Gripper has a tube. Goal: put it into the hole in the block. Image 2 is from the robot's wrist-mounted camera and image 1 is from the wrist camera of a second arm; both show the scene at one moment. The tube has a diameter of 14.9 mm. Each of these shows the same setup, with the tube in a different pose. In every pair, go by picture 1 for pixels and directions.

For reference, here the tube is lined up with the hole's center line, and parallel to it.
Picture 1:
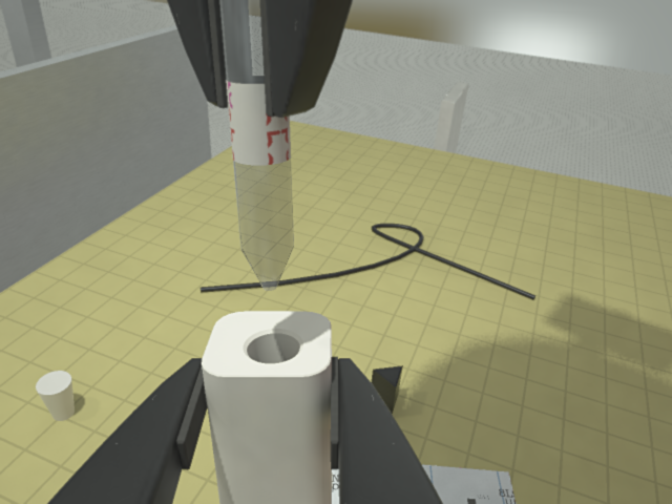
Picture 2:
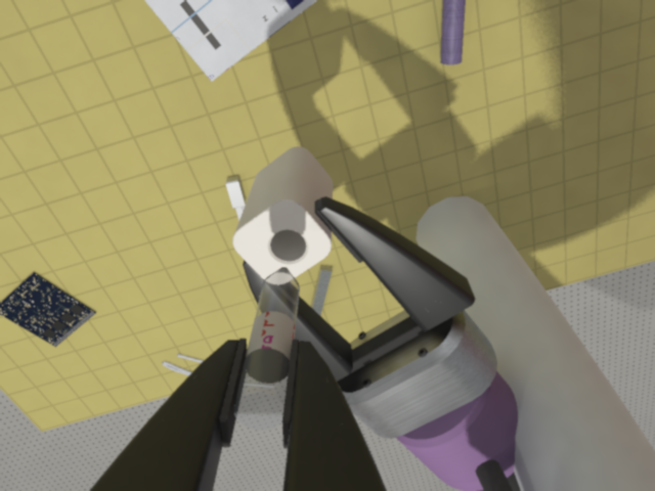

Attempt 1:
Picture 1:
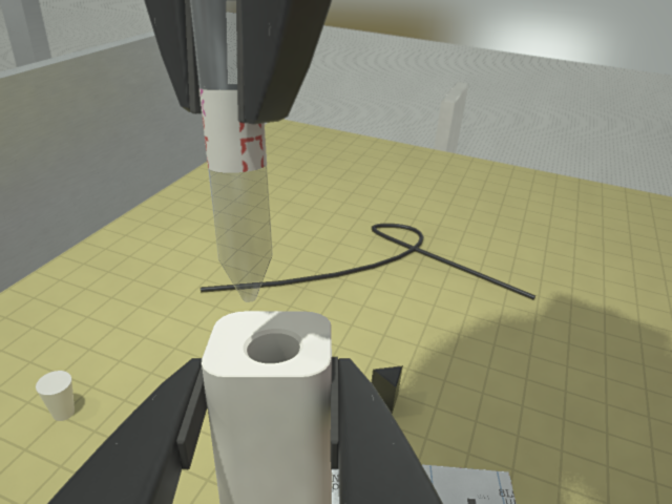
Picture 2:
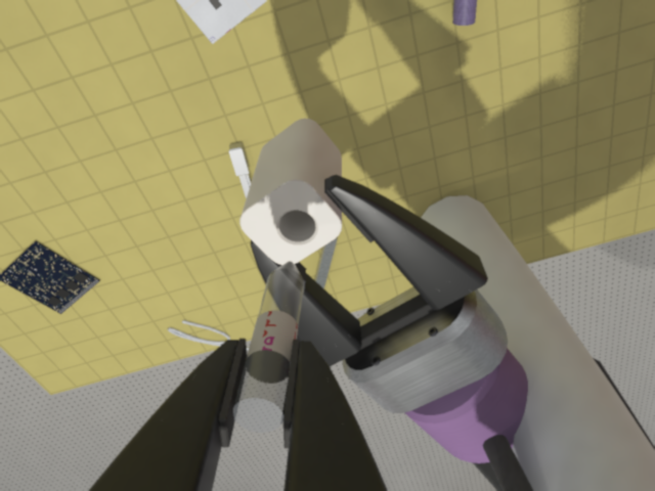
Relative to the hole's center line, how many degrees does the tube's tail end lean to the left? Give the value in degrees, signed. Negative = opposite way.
0
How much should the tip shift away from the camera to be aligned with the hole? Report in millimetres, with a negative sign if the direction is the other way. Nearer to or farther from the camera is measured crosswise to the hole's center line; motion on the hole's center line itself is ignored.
3
